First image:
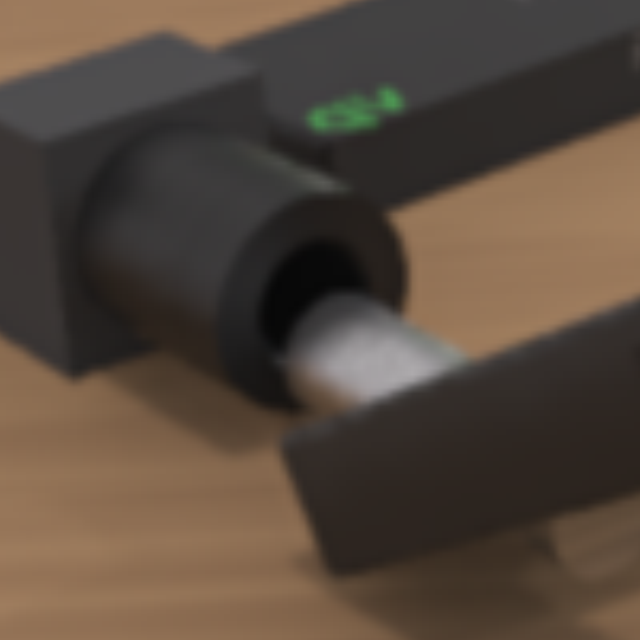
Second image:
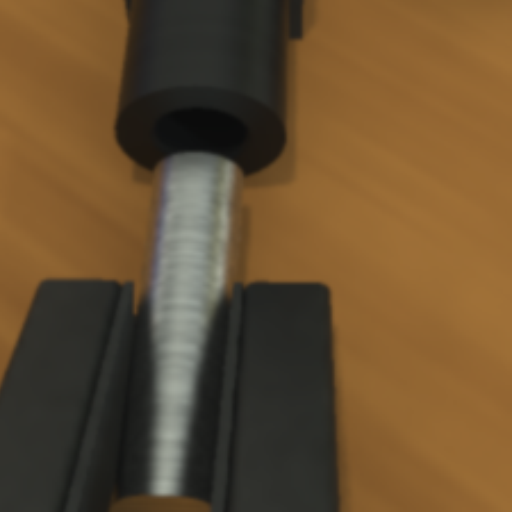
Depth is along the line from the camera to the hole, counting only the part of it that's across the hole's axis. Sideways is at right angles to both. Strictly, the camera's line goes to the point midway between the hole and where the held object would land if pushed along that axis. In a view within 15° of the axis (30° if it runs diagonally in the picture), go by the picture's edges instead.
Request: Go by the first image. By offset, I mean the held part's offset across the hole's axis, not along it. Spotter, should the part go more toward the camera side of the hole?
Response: Yes
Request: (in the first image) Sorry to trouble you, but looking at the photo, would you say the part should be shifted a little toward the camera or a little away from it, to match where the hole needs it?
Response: toward
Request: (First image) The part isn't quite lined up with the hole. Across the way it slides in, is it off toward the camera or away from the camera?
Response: away
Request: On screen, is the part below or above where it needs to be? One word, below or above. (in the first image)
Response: below
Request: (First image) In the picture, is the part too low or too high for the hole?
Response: It's too low in the picture.
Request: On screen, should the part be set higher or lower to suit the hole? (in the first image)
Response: higher
